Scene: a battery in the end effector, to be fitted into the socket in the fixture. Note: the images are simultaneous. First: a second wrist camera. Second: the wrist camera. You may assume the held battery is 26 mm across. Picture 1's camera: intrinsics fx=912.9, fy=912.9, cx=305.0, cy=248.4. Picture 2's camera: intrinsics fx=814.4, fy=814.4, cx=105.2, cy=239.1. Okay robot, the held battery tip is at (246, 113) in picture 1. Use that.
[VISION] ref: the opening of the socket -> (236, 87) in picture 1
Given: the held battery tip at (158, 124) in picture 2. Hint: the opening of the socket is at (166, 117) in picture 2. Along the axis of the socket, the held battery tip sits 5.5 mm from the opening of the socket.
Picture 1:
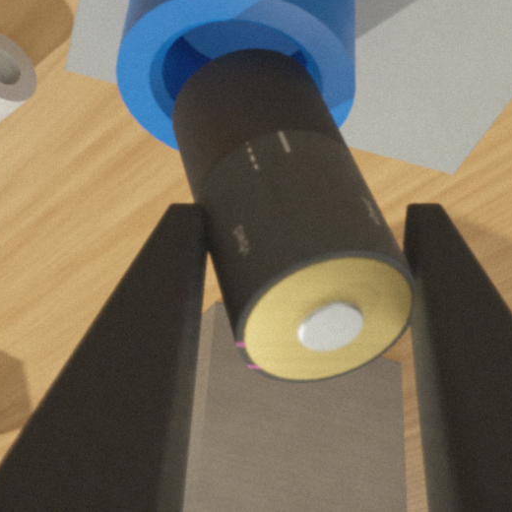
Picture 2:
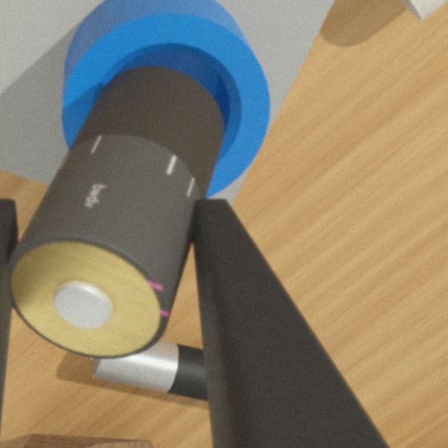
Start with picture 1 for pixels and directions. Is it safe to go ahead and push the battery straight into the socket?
Not yet. Swing the battery's tail end 16 degrees left and 12 degrees away from the camera, pivoting on its leading end. Move the battery 2.1 mm left and 0.5 mm toward the camera. Then guide it straight in.
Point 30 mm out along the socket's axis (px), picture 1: (223, 222)
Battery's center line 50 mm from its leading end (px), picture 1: (329, 322)
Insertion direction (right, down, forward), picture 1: [0.03, -0.81, 0.58]
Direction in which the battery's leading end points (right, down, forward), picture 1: [-0.27, -0.67, 0.69]
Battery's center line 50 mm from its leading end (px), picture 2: (83, 302)
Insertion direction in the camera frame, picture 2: [-0.03, -0.52, 0.86]
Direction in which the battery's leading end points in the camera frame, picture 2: [0.27, -0.64, 0.72]
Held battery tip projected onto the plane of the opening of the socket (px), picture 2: (156, 113)
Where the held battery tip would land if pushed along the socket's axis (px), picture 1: (248, 90)
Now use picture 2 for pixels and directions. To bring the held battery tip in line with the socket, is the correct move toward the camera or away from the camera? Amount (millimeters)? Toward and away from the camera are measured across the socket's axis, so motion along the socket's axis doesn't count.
Away, 1.2 mm
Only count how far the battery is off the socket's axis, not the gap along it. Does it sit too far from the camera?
No.
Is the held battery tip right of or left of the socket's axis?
Left
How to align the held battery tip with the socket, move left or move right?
Right
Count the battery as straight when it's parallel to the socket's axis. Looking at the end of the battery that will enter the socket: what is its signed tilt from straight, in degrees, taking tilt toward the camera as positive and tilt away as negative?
6°
